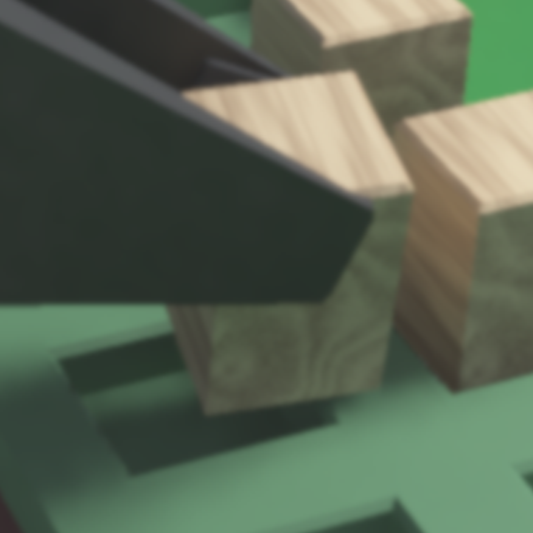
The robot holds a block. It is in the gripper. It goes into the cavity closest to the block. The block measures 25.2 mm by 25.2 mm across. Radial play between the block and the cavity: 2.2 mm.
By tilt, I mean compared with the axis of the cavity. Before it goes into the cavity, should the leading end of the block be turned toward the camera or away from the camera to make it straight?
toward
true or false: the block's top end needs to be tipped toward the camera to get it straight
false
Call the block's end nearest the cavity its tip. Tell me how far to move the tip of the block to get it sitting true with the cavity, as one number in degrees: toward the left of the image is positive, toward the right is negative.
-3°
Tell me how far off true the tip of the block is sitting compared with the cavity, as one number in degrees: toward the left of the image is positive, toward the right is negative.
3°
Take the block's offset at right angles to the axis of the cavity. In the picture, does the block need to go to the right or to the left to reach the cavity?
It needs to go to the left.
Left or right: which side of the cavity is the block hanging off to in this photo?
right
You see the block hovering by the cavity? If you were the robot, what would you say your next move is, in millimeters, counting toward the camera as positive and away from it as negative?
+6 mm
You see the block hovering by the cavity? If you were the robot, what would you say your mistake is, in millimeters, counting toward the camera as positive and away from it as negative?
-6 mm
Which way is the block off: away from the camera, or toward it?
away
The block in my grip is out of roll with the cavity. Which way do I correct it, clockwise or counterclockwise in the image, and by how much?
Counterclockwise, by 8°.
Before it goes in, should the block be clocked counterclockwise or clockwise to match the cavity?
counterclockwise
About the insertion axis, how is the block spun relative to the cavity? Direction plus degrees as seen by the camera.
CW 8°
